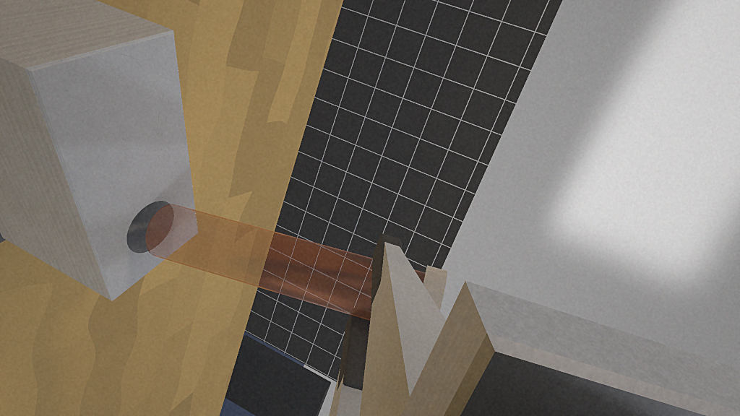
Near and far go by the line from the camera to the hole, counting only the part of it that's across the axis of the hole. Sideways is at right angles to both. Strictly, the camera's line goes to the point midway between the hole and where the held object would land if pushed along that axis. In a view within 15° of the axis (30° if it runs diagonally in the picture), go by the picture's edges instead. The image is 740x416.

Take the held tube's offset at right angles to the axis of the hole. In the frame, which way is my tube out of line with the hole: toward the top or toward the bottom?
top

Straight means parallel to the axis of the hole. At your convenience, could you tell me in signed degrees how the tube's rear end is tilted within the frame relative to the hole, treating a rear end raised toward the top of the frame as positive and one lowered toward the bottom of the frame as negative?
+10°

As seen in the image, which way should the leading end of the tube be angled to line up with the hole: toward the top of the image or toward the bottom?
top

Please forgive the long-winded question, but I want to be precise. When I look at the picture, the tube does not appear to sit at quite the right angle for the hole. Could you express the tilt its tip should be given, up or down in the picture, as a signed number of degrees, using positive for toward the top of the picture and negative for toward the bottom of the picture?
+10°
